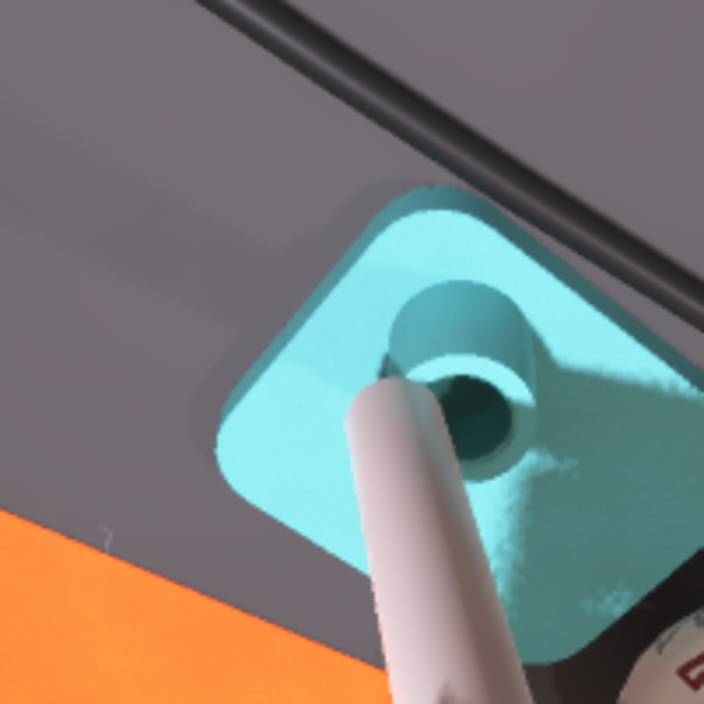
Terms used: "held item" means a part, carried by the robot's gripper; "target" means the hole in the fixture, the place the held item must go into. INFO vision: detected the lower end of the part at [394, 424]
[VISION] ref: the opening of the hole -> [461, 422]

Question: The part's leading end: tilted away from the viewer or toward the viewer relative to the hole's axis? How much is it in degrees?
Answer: Away, 12 deg
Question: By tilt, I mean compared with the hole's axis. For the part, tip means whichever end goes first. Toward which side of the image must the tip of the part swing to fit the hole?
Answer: Right
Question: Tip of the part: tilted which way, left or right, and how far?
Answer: 7° to the left
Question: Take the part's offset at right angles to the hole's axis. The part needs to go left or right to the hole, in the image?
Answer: Right
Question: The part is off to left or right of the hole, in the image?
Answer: Left
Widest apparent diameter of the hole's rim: 101 px
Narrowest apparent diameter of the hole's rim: 86 px
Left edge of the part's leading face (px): [345, 425]
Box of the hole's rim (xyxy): [410, 378, 511, 464]
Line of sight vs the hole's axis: 34 deg
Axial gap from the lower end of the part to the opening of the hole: 2 mm
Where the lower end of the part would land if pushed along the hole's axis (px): [394, 417]
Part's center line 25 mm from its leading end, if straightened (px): [389, 533]
